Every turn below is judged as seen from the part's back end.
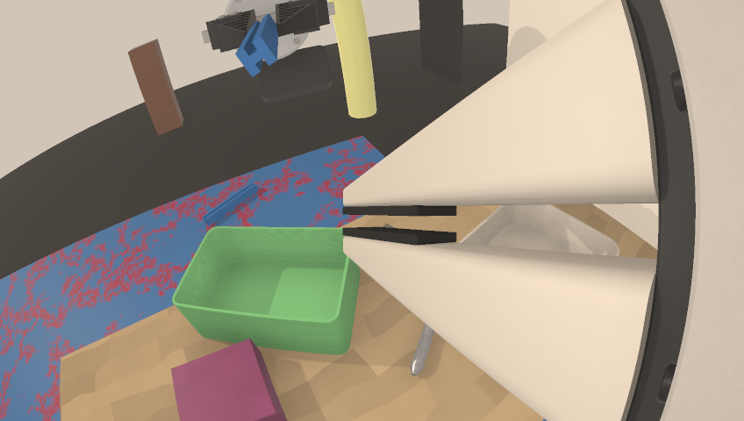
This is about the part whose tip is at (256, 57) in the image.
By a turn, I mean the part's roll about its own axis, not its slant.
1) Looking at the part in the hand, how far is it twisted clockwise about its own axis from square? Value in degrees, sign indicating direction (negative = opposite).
22
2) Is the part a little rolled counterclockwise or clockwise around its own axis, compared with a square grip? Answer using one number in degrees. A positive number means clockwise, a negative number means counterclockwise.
22
